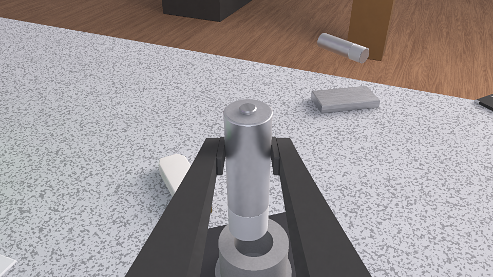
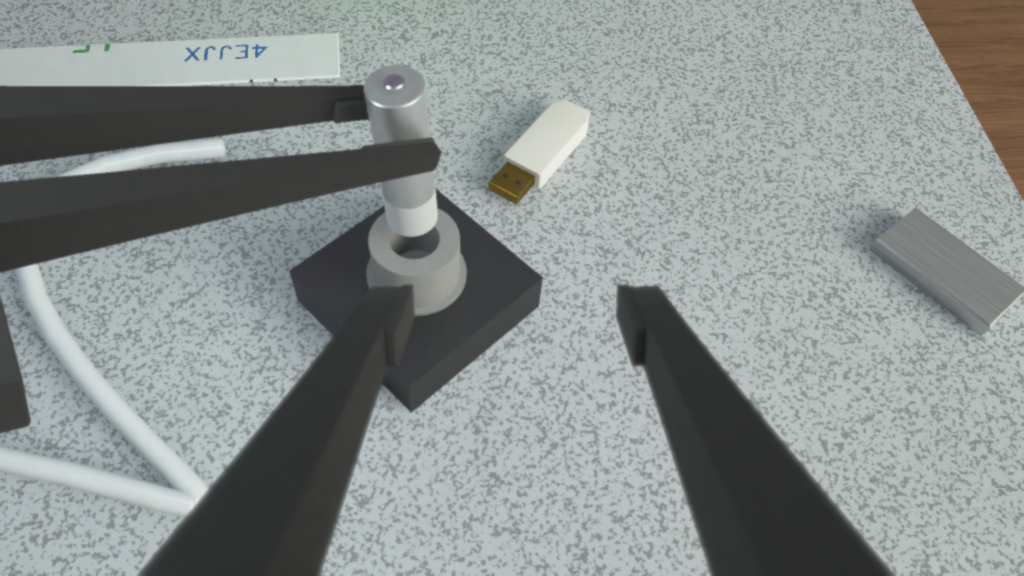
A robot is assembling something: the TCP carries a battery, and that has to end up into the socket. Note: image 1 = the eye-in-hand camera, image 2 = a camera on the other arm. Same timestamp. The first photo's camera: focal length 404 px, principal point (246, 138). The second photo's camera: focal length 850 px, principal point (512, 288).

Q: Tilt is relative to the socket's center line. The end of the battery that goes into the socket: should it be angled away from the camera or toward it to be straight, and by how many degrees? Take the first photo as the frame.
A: Toward the camera, 2°
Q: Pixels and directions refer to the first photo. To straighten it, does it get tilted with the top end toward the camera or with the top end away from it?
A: Top away
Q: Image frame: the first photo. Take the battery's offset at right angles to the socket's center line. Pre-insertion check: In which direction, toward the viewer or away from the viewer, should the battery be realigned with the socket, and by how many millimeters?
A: Toward the viewer, 0.7 mm
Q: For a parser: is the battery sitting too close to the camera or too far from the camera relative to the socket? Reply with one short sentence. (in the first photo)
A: It is too far from the camera.
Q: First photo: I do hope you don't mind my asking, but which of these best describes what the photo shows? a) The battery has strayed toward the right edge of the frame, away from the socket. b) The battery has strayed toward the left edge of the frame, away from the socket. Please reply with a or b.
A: b
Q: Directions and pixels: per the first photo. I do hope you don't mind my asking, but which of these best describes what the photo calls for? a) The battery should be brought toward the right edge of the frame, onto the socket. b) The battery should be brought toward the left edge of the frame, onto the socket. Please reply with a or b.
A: a
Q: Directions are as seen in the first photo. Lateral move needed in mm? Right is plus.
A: 2.0 mm
